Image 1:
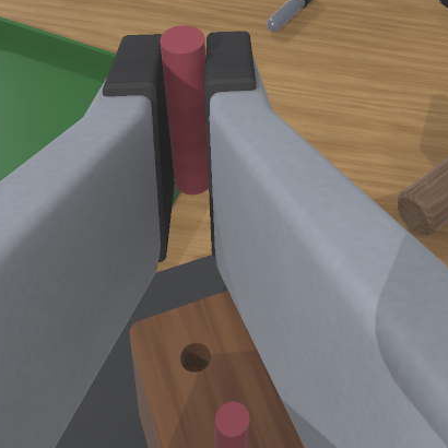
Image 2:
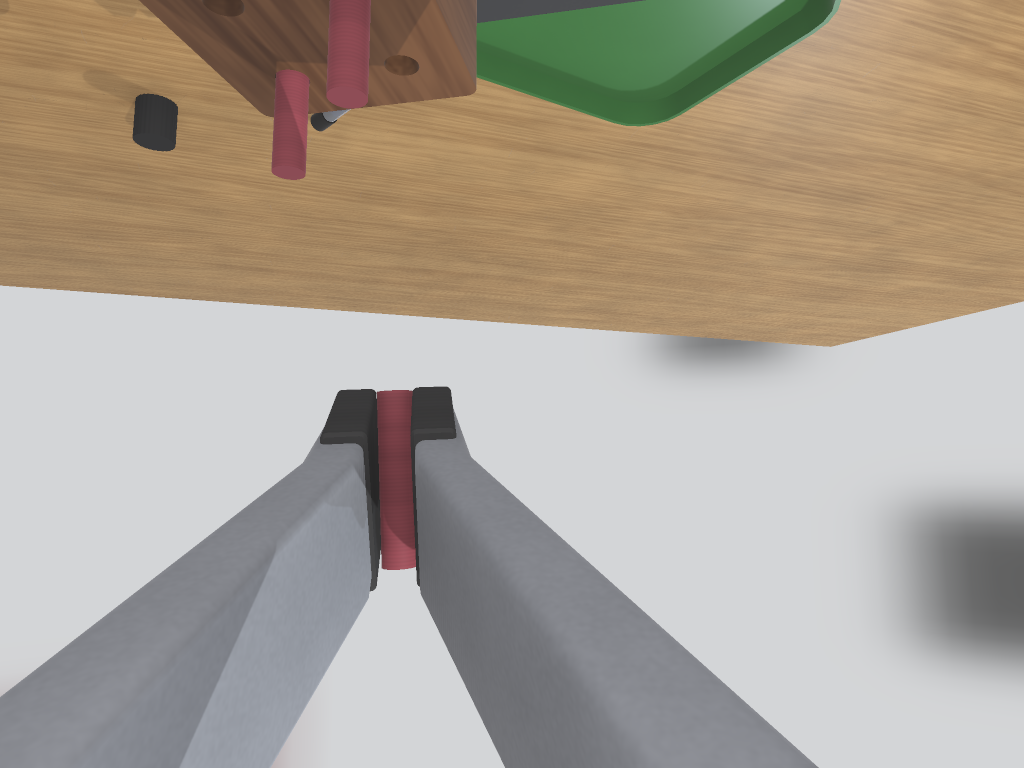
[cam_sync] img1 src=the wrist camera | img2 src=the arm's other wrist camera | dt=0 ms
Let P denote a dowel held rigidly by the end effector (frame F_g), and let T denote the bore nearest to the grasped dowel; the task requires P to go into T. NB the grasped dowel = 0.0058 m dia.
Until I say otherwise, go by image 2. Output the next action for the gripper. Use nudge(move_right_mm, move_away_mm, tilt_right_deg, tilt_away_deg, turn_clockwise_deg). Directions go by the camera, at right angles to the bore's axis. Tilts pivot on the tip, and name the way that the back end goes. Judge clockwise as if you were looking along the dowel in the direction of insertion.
nudge(0.0, -0.1, -3, -2, 0)
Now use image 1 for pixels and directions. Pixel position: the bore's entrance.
[195, 357]
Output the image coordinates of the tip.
[194, 180]
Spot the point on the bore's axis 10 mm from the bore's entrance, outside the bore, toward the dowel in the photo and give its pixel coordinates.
[195, 333]
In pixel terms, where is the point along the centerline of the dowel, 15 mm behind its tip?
[188, 111]
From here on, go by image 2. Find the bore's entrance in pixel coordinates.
[401, 65]
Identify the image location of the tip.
[394, 391]
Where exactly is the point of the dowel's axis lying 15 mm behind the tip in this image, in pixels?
[397, 483]
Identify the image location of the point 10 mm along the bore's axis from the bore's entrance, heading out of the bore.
[400, 119]
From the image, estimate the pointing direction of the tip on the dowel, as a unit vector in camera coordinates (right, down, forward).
[-0.04, -1.00, 0.08]
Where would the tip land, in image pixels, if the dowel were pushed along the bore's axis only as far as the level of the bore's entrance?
[401, 66]
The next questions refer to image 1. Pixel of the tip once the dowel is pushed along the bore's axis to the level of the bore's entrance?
[195, 356]
